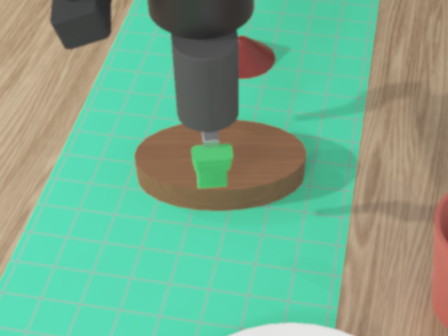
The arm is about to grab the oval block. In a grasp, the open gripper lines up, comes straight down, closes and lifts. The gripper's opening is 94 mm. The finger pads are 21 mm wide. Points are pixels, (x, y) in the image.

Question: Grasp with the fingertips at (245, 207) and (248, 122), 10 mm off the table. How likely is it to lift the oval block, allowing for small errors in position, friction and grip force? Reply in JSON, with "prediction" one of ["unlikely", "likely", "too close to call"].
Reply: {"prediction": "likely"}
